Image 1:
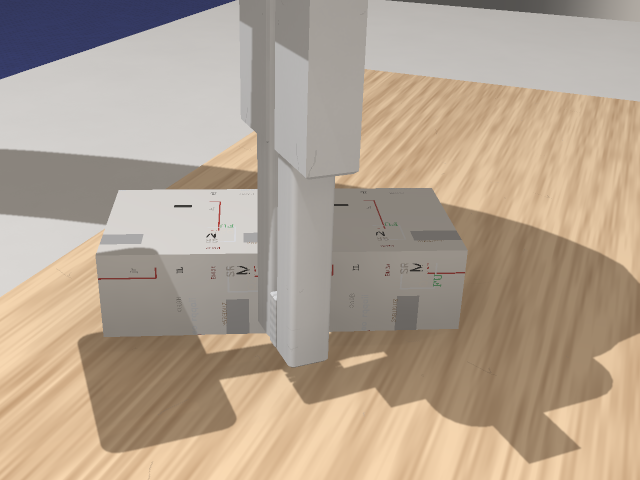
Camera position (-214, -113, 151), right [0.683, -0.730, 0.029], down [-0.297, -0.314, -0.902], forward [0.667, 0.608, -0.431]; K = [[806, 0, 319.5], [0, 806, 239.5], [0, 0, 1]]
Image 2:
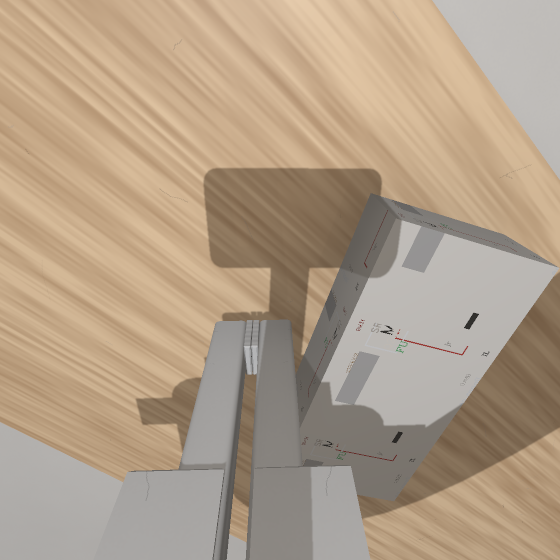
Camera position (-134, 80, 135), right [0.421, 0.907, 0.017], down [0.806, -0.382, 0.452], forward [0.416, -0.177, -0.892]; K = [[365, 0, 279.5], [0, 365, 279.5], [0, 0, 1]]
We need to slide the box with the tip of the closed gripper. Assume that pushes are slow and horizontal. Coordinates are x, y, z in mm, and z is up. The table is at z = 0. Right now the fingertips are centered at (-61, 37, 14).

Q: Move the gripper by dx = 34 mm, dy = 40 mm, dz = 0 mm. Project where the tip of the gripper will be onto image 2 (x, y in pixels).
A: (375, 359)

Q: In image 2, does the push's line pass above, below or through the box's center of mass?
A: Through it

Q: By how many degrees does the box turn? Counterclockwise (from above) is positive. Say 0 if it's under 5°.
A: 0
